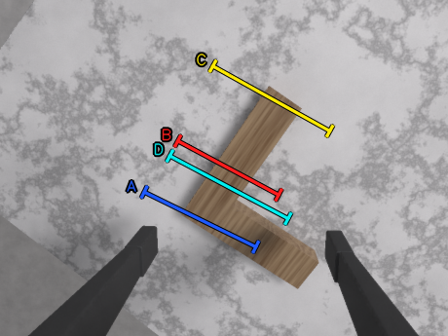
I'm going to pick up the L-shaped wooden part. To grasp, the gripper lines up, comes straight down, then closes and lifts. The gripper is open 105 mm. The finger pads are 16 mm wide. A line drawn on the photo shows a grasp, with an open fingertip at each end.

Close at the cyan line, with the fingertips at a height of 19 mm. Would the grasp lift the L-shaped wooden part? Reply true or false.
false
